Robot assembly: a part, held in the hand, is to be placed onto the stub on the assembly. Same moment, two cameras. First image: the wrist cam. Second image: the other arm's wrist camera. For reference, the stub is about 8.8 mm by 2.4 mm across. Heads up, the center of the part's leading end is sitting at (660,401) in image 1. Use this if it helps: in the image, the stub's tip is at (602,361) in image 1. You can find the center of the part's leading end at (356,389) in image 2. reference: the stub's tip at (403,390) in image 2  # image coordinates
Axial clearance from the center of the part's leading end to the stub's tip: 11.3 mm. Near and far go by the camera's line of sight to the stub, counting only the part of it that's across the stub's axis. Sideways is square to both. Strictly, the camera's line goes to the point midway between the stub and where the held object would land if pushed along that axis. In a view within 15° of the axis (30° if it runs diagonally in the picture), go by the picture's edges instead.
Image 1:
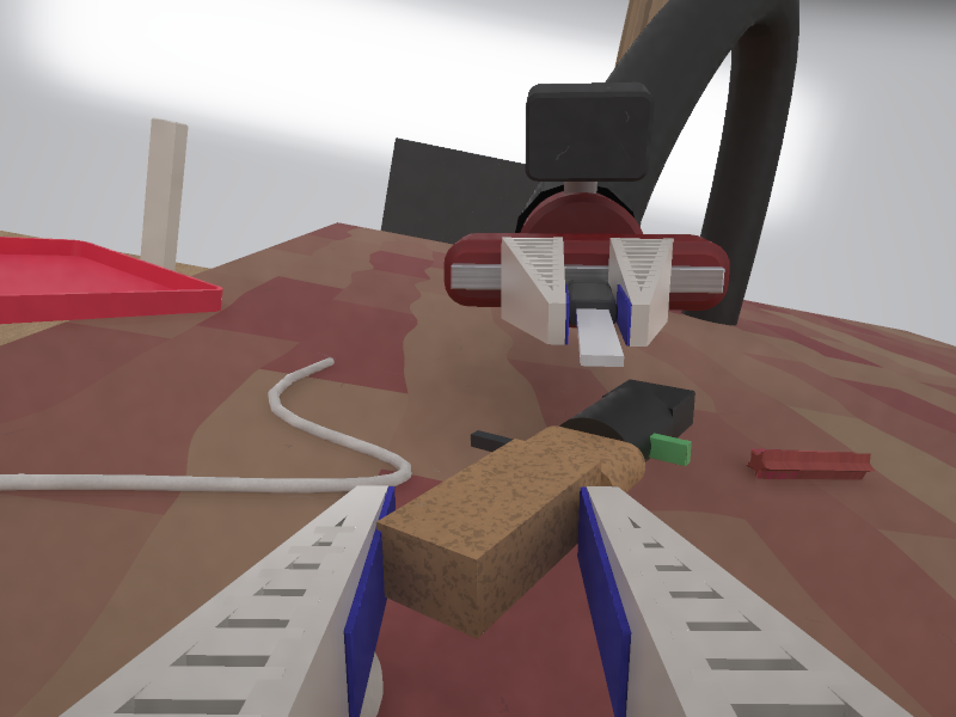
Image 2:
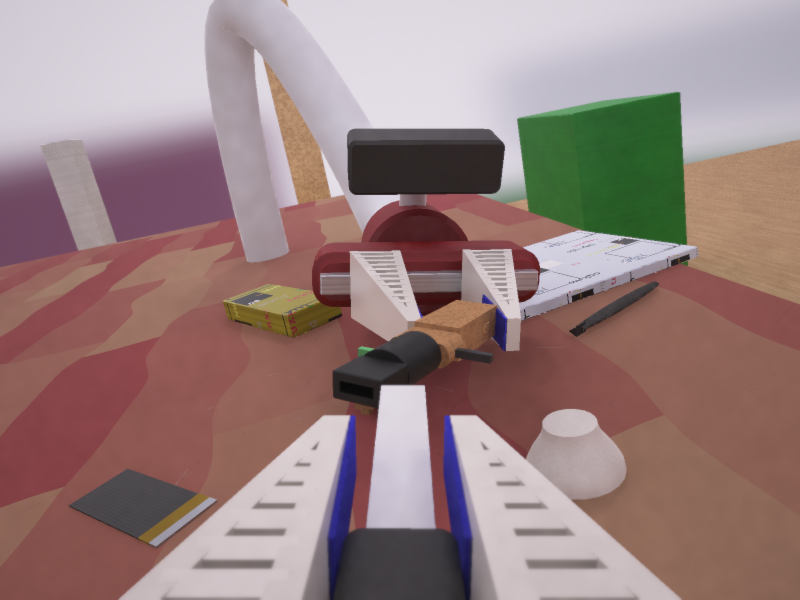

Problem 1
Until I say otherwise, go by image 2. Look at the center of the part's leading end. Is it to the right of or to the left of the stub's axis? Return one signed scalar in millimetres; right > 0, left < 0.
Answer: -9.9
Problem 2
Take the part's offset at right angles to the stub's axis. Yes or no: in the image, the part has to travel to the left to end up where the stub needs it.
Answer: No
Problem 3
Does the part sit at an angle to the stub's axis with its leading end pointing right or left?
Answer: Left
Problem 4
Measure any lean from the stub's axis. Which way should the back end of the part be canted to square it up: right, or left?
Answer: It should be canted left.
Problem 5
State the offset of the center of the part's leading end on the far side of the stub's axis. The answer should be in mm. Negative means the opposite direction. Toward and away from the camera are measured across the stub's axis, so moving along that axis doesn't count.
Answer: 5.8
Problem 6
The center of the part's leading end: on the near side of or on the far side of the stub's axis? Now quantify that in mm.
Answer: Far side, 5.8 mm
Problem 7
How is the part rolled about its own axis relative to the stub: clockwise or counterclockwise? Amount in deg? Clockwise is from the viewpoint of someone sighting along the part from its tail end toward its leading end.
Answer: 0°
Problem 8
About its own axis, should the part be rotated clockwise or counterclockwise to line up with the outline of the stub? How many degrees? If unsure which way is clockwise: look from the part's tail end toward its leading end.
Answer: 0°
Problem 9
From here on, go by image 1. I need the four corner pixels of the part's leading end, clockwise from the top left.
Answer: (628,378), (696,390), (693,425), (626,411)
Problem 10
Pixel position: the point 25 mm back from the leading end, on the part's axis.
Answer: (604,443)
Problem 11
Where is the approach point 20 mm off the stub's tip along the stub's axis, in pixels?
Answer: (608,390)
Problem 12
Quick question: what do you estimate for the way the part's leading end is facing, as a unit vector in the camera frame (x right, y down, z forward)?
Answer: [0.57, -0.23, 0.79]
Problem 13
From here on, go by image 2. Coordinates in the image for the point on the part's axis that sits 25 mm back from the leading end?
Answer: (409,357)
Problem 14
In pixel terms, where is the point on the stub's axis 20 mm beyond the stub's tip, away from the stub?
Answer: (403,357)
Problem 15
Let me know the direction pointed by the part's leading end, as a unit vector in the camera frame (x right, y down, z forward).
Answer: [-0.49, 0.20, -0.85]
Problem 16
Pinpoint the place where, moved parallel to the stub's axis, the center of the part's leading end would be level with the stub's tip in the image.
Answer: (351,411)
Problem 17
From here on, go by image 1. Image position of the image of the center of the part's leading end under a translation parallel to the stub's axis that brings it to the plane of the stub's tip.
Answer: (652,383)
